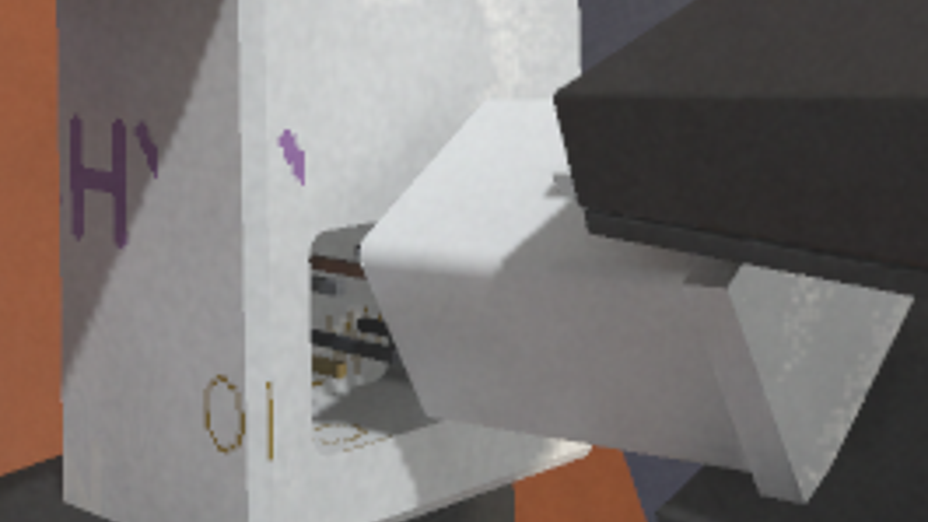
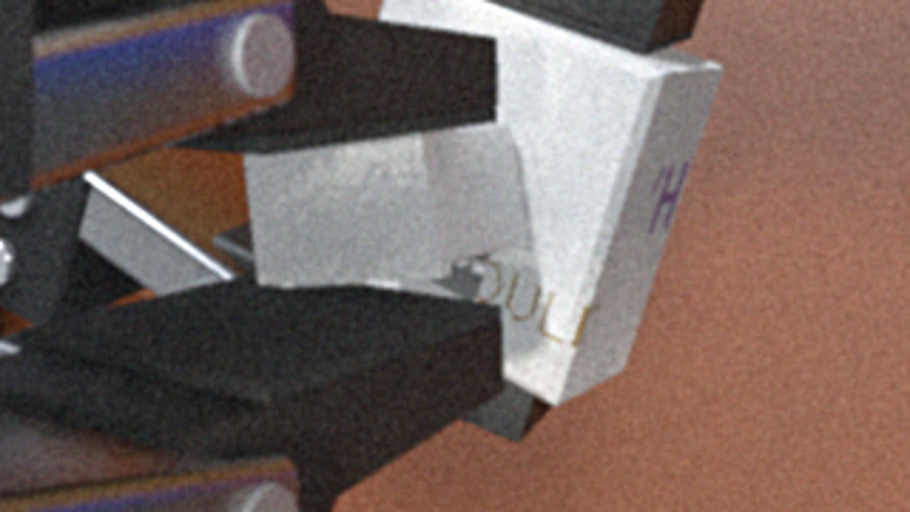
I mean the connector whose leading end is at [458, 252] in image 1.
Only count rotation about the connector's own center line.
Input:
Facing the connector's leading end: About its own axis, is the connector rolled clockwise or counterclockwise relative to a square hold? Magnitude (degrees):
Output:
Clockwise, 9°

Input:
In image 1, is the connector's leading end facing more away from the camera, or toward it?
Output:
Away
